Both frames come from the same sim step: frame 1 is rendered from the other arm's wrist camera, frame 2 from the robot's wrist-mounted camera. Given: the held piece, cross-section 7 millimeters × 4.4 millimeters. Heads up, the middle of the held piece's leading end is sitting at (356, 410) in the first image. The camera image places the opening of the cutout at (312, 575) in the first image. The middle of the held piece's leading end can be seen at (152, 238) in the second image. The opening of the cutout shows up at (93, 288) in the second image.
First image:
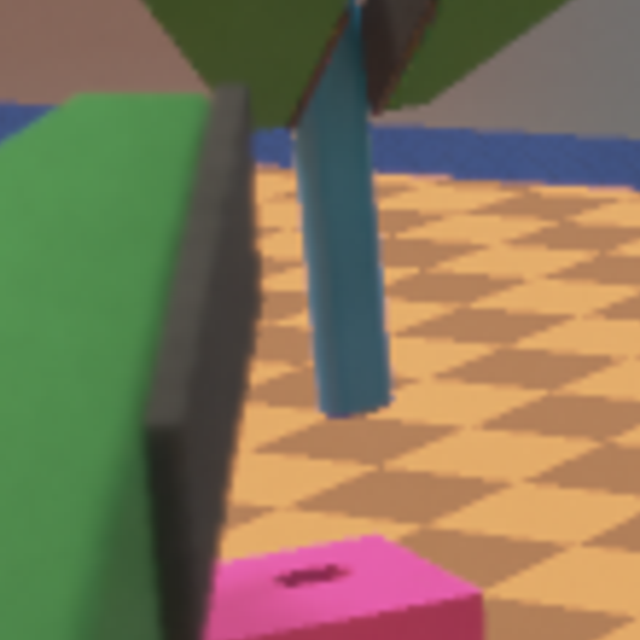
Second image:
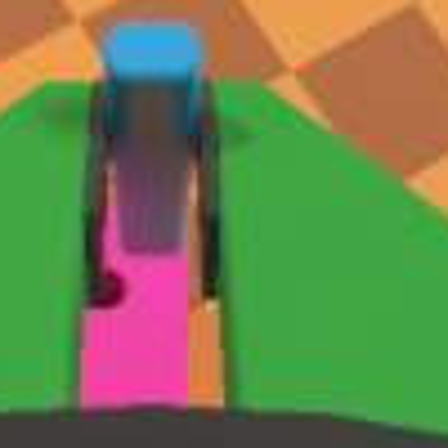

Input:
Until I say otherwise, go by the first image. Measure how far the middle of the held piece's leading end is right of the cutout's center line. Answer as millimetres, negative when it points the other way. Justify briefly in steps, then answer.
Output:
Bottom at (356, 410), cutout at (312, 575)
Gap along the axis ≈ 13.7 mm
Pushed straight in, it lands at (365, 559)
Its miss has a component of 53.9 px right
Scale that way ≈ 11.31 px/mm
Offset = 53.9 / 11.31 = 4.8 mm
Answer: 4.8
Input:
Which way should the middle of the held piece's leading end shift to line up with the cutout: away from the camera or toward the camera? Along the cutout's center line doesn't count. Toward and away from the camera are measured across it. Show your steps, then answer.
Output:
The first image: bottom at (356, 410), cutout at (312, 575)
The second image: bottom at (152, 238), cutout at (93, 288)
Let g be the gap along the axis, d the offset away from the first image's camera, and s the offset to the right in the first image
s ≈ 4.8 mm
In the first image it looks 14.3 mm out along the axis: 0.96 g + 0.28 d = 14.3
In the second image it looks 5.0 mm out along the axis: 0.24 g + 0.88 d - 0.4 s = 5.0
Solving: g = 13.7 mm, d = 4.1 mm
Answer: toward
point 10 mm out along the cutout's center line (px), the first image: (305, 466)
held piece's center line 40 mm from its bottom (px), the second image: (152, 85)
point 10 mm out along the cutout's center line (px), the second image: (93, 264)
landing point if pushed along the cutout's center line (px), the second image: (147, 272)
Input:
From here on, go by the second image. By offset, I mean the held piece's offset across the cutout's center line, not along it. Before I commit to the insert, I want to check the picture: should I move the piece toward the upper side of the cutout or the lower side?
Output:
Move it toward the lower side in the picture.
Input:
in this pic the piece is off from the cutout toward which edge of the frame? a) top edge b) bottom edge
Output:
a
